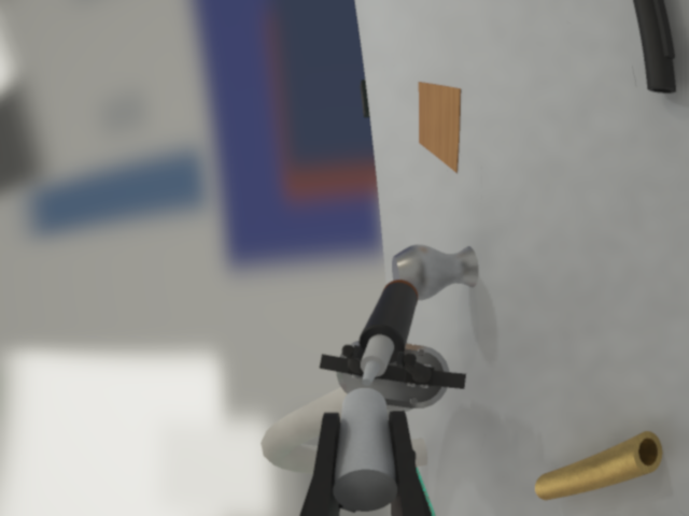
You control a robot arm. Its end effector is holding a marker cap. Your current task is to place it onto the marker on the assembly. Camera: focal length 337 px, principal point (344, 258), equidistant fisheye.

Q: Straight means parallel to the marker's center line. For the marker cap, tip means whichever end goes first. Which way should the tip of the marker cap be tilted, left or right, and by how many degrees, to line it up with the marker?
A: Right, 11 degrees
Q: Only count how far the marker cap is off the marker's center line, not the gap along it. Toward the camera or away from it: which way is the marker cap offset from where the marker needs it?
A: Away
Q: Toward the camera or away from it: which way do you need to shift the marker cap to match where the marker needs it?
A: Toward
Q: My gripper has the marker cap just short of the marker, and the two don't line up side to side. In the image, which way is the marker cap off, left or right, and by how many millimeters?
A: Right, 2.1 mm
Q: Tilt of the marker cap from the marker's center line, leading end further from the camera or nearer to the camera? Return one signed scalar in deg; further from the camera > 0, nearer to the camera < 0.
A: +17
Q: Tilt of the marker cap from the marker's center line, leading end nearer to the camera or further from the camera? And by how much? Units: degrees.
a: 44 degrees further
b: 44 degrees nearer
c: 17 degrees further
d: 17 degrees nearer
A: c
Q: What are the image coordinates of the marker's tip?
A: (366, 382)
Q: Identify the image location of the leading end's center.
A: (364, 406)
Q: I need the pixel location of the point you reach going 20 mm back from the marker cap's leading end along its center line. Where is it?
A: (364, 445)
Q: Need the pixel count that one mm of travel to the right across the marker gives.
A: 3.1
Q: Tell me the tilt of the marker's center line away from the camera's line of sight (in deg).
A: 41
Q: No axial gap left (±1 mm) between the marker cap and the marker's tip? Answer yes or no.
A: no
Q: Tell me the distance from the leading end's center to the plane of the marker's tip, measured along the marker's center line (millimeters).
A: 8.6
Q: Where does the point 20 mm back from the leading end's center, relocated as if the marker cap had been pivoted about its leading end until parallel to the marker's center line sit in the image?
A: (344, 455)
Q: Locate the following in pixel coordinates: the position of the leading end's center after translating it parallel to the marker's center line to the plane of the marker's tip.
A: (371, 388)
